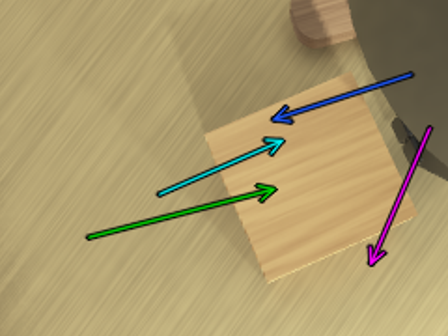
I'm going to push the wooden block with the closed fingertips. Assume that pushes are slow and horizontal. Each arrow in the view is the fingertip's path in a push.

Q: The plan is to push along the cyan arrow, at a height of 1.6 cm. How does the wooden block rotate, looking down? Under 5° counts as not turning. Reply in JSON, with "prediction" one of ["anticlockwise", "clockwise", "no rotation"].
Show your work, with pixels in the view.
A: The push goes from [159, 194] to [282, 140].
In the view, it goes mostly right.
The center of mass is at [306, 183].
The push's line passes above the center of mass.
Pushing right, above the center of mass, turns it clockwise.
Answer: {"prediction": "clockwise"}
